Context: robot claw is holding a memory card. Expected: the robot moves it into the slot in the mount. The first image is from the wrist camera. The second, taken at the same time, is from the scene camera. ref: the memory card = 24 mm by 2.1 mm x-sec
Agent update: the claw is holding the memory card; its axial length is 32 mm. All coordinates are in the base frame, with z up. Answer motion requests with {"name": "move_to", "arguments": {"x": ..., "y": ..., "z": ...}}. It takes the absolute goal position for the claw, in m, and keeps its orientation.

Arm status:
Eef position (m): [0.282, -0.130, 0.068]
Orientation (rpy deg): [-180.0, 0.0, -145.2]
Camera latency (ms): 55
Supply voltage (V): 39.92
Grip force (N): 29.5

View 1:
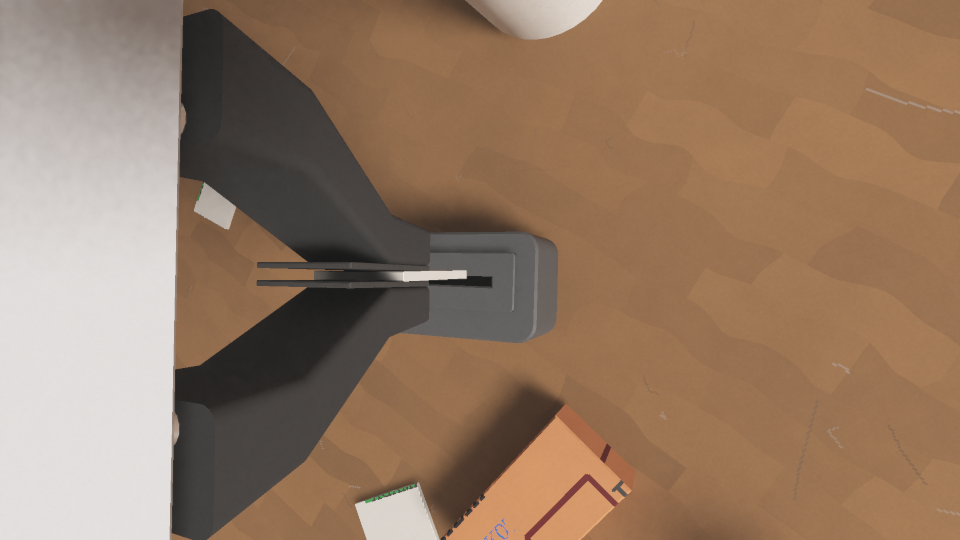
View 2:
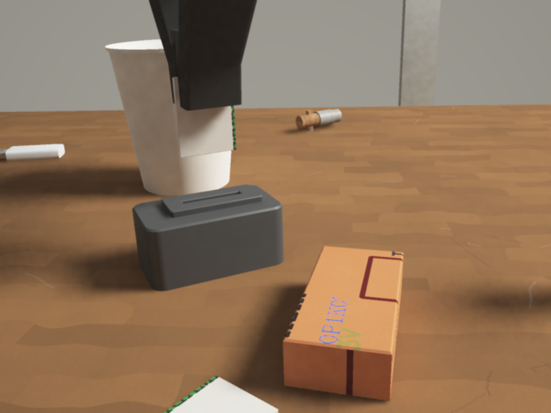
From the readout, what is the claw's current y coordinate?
-0.130
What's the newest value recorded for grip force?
29.5 N
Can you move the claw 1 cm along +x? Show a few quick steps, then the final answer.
Now at [0.282, -0.130, 0.068]
Move by [0.010, 0.000, 0.000]
x: 0.282 + 0.010 = 0.292
y: -0.130 + 0.000 = -0.130
z: 0.068 + 0.000 = 0.068
Answer: {"name": "move_to", "arguments": {"x": 0.292, "y": -0.130, "z": 0.068}}
